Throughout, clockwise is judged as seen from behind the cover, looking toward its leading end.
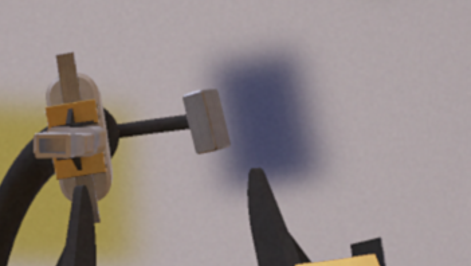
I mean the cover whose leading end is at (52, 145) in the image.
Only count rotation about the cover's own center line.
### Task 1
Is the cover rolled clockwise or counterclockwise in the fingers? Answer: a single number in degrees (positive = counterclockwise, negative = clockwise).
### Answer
9
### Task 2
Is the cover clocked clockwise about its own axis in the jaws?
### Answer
no
